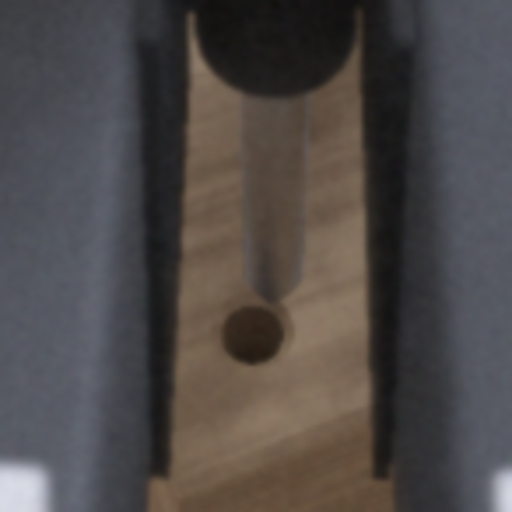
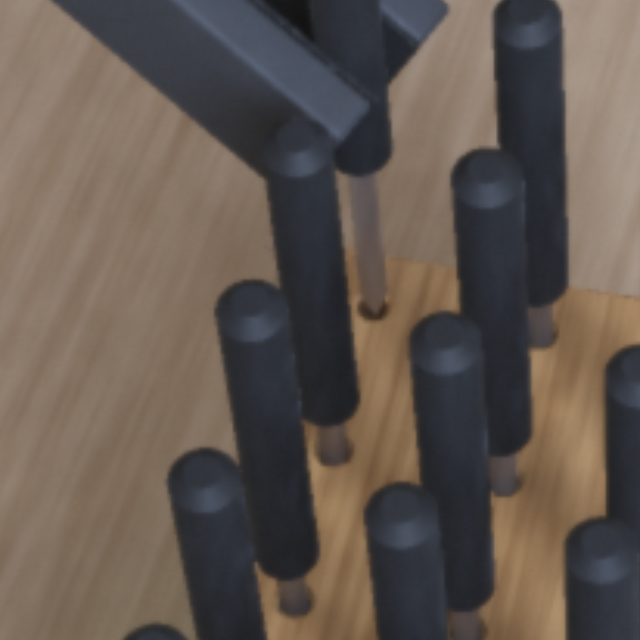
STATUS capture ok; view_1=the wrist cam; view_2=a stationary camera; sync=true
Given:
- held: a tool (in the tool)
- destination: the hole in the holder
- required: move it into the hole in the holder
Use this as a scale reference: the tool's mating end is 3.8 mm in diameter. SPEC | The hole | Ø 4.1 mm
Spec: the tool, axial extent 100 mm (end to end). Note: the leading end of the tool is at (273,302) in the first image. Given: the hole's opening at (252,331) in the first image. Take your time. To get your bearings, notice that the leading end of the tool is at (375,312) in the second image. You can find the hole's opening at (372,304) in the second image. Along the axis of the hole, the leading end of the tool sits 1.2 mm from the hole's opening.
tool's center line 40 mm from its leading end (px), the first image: (275,22)
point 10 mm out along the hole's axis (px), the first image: (251,275)
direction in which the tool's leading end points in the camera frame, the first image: [-0.01, 0.49, 0.87]
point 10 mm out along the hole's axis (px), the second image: (368,265)
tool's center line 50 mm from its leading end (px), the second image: (354,102)
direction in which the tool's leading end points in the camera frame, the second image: [0.06, 0.47, 0.88]
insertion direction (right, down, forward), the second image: [0.06, 0.47, 0.88]
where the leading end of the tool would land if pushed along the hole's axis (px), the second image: (376,317)
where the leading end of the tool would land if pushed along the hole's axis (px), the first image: (273,308)
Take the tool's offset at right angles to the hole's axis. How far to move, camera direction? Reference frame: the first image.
1.6 mm toward the camera.
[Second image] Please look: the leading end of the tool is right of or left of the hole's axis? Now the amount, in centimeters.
right, 0.03 cm
